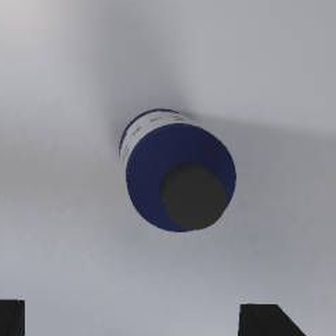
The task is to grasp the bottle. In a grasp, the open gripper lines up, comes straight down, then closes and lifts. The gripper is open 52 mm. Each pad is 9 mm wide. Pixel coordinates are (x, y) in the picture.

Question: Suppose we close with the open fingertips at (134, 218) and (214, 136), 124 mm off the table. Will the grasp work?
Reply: No
